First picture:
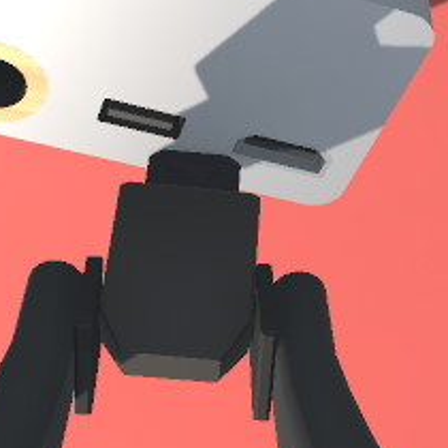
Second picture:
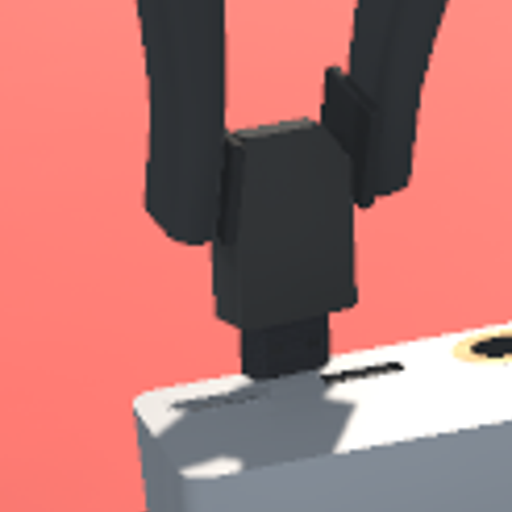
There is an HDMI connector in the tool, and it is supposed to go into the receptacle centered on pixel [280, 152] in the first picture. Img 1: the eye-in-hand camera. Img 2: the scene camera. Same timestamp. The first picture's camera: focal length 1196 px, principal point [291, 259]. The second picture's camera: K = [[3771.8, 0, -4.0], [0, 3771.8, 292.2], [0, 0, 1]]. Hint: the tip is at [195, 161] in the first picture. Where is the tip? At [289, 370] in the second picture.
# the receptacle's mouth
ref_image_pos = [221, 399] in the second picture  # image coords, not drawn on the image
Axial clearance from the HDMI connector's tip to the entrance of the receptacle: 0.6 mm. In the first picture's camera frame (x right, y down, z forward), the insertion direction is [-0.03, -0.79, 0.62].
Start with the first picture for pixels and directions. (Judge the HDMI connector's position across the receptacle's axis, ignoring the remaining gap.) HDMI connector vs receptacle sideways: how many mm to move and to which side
13.1 mm, right
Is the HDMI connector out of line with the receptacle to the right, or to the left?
left
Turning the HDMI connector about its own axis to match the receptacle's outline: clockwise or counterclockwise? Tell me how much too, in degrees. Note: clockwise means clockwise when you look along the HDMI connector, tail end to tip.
Clockwise, 15°
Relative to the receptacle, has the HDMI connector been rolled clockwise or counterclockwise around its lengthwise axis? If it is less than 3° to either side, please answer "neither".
Counterclockwise
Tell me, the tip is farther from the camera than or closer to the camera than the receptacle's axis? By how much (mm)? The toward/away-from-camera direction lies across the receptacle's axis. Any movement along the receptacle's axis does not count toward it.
Farther, 1.3 mm
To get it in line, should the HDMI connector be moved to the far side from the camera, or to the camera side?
To the camera side, 1.3 mm.
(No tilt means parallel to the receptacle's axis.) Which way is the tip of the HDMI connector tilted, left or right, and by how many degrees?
Right, 4 degrees
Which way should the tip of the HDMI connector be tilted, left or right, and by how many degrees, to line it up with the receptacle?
Left, 4 degrees
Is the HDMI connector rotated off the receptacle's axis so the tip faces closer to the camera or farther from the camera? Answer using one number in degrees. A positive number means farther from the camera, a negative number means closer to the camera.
1
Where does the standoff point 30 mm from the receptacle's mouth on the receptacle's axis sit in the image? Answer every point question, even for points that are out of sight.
[285, 313]
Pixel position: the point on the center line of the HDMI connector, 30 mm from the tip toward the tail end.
[176, 320]
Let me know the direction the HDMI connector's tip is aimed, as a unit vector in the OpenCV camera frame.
[0.03, -0.77, 0.63]
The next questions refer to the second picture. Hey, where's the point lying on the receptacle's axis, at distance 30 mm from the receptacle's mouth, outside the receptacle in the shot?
[196, 207]
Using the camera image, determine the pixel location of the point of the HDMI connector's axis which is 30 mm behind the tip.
[279, 178]
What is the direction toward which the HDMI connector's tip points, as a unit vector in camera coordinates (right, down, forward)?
[0.07, 0.96, 0.28]
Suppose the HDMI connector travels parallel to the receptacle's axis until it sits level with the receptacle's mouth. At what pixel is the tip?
[289, 374]
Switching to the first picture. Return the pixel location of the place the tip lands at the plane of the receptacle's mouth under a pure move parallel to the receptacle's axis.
[195, 158]
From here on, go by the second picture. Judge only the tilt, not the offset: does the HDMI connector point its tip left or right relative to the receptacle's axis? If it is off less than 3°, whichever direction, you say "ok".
Left
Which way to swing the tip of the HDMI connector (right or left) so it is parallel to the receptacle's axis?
Right
